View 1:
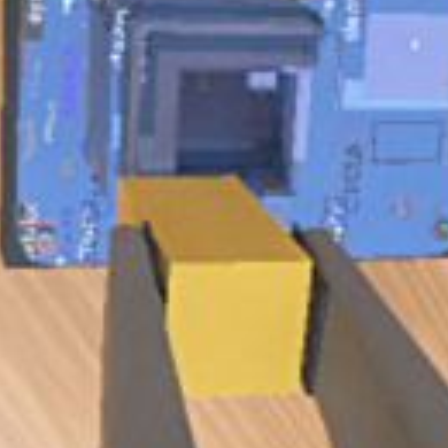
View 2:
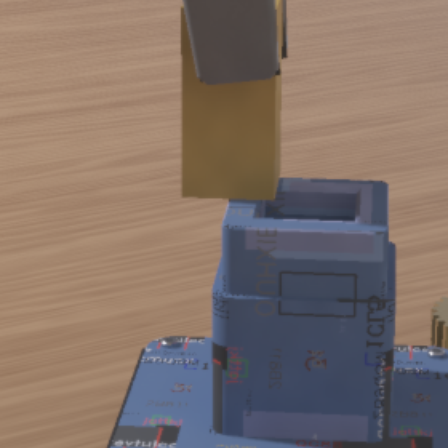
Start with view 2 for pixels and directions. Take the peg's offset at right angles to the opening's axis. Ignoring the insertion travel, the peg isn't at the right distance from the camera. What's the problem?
It's too far from the camera.

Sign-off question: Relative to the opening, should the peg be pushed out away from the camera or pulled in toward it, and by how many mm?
In toward the camera, 11.3 mm

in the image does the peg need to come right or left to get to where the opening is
right

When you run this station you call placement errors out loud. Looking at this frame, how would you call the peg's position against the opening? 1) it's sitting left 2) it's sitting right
1

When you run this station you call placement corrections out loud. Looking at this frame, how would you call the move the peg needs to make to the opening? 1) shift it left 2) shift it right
2
